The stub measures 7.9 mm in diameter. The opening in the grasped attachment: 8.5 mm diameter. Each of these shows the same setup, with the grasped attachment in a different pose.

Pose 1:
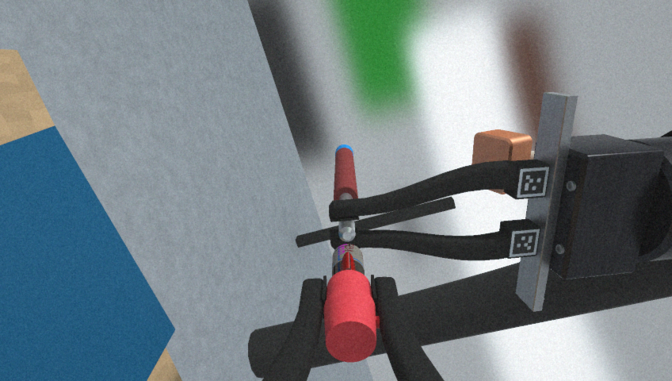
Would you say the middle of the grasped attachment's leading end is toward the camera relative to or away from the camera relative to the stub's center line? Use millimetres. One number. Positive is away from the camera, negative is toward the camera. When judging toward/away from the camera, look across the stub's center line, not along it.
0

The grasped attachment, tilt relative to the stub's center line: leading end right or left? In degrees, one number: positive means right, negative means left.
-0.1

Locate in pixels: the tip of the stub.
(347, 236)

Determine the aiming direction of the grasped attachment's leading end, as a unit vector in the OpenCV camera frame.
[0.01, -0.34, 0.94]

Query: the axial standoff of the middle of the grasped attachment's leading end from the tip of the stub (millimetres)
20

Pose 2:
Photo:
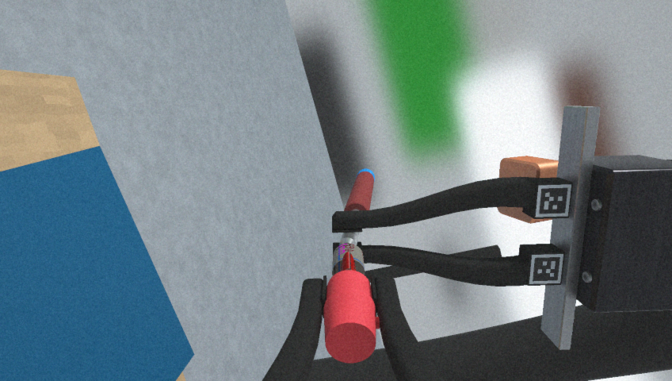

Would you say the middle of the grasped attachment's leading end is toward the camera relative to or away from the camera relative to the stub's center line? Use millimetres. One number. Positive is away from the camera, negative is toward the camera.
-1

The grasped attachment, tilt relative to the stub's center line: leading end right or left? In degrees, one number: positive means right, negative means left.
-7.8

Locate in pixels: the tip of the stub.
(347, 247)

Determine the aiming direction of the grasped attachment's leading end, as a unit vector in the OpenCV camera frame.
[0.01, -0.35, 0.94]

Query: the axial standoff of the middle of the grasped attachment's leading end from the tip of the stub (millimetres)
11

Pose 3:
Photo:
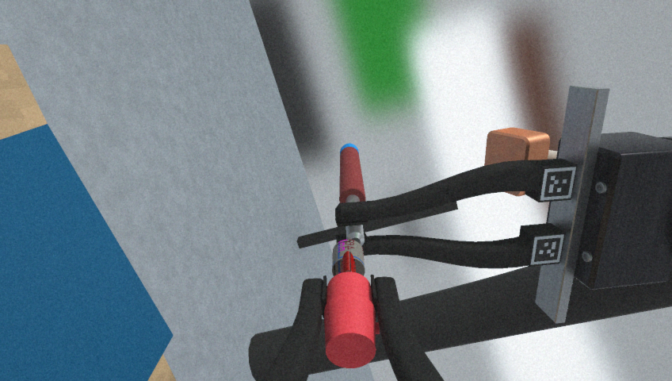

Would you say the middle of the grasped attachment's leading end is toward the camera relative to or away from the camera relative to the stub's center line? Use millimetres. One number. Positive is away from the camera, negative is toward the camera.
2

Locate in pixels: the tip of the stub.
(355, 242)

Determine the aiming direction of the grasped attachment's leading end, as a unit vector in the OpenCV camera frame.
[0.01, -0.45, 0.89]

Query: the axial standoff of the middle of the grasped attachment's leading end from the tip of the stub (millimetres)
5

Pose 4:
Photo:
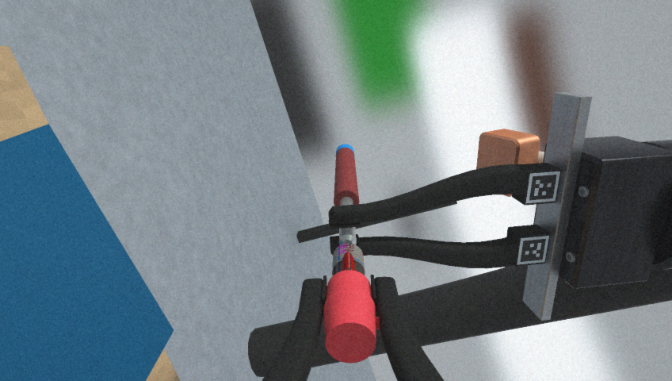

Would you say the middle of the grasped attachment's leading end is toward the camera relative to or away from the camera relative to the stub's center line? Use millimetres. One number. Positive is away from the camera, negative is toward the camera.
0

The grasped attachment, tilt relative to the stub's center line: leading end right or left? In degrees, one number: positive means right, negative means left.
0.0

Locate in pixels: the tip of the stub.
(347, 244)

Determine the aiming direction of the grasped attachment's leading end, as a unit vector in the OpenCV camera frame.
[0.01, -0.35, 0.94]

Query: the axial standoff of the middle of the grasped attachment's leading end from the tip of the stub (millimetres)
11

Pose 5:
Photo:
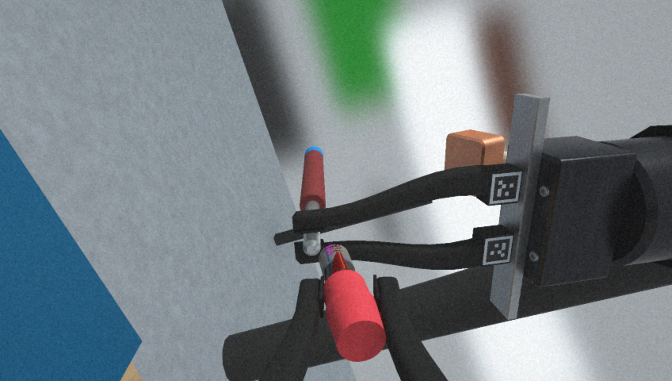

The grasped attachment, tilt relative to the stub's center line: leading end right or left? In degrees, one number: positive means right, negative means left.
-7.1

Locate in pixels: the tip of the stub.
(311, 249)

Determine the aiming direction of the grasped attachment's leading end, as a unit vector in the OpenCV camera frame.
[-0.17, -0.34, 0.93]

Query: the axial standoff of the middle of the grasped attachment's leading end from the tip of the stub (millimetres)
7

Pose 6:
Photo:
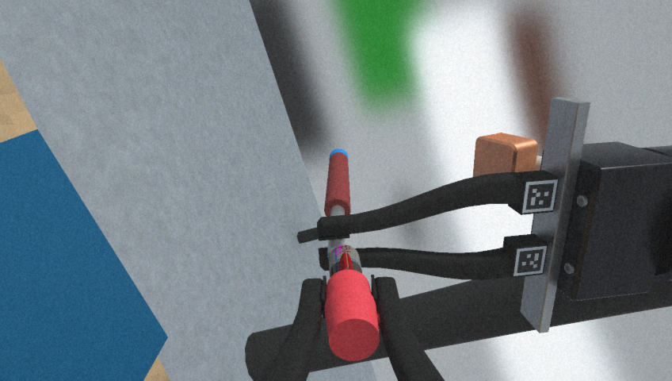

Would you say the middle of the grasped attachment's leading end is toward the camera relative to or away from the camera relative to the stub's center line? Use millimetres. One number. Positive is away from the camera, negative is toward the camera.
-1

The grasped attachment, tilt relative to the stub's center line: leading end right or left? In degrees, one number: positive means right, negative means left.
-3.1

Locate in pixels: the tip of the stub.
(336, 256)

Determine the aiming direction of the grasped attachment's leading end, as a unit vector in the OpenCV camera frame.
[-0.04, -0.31, 0.95]

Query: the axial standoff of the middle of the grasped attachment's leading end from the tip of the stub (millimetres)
3

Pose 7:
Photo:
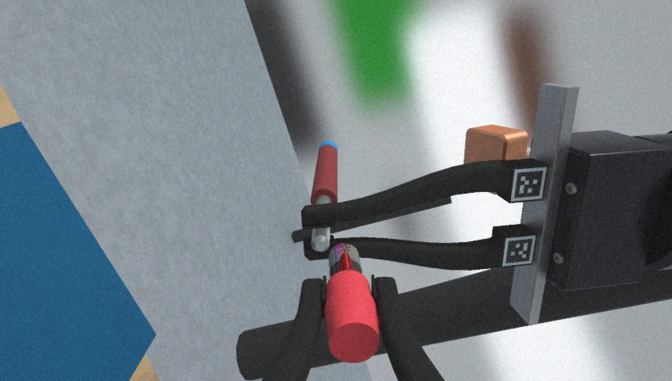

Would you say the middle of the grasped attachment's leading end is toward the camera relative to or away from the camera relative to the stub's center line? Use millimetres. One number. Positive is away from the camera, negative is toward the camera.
5

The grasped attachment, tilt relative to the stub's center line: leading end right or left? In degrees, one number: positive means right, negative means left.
-2.7

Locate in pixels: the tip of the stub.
(320, 245)

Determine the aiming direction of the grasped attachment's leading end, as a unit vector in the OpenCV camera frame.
[-0.04, -0.35, 0.94]

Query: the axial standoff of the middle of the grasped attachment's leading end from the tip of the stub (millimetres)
0

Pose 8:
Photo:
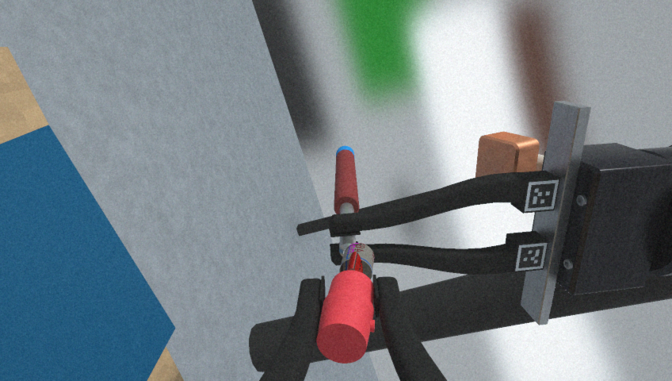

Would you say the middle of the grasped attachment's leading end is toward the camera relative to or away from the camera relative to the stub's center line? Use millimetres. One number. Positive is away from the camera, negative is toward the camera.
-5

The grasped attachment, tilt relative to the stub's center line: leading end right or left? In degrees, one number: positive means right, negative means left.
8.3

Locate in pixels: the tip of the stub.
(347, 252)

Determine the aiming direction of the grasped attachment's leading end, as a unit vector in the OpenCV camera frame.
[0.16, -0.37, 0.92]

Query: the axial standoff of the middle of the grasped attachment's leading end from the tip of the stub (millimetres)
12
